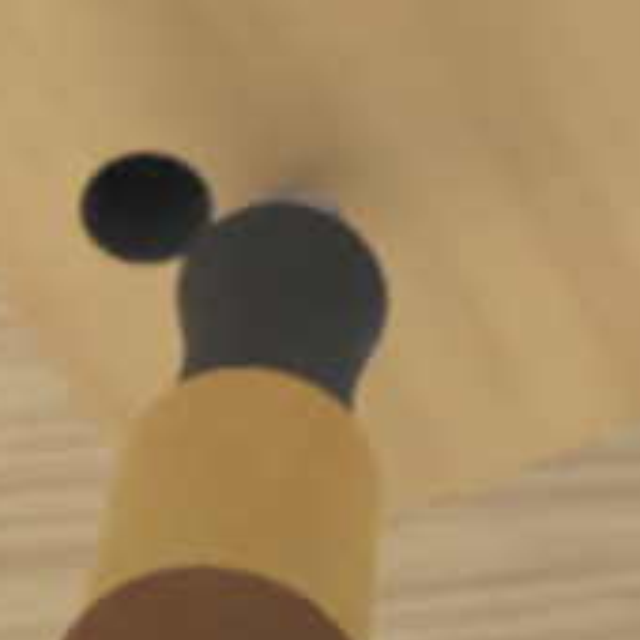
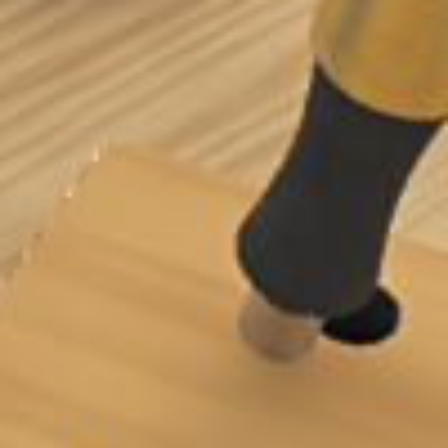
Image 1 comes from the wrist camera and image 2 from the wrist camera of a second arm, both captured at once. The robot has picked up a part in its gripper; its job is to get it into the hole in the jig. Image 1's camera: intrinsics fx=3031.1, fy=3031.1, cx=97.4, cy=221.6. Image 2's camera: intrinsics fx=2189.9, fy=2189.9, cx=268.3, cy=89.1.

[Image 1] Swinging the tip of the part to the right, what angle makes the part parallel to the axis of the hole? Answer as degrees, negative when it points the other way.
-6
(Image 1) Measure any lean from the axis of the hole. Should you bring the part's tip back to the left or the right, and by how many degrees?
The left, 6°
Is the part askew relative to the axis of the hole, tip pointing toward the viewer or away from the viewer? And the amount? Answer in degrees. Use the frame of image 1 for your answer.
away, 10 deg
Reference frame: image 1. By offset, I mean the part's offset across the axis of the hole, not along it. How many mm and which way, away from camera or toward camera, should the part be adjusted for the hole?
1 mm toward the camera.
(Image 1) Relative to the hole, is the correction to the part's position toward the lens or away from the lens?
Toward the lens
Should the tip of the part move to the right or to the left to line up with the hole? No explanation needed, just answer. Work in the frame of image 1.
left
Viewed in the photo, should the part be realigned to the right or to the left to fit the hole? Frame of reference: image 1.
Left
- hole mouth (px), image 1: [146, 209]
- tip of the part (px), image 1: [292, 236]
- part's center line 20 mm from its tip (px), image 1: [269, 367]
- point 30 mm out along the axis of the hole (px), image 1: [142, 486]
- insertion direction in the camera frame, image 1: [0.02, -0.53, 0.85]
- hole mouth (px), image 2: [354, 311]
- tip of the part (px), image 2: [275, 331]
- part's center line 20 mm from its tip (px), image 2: [340, 183]
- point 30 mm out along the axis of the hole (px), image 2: [395, 62]
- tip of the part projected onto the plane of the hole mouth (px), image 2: [272, 350]
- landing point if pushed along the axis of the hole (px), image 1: [291, 215]
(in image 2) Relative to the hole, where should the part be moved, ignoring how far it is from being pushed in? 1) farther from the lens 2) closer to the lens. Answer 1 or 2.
1
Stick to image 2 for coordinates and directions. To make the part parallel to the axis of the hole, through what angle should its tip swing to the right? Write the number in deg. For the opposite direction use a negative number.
11
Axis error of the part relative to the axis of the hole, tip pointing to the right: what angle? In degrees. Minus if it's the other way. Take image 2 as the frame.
-11
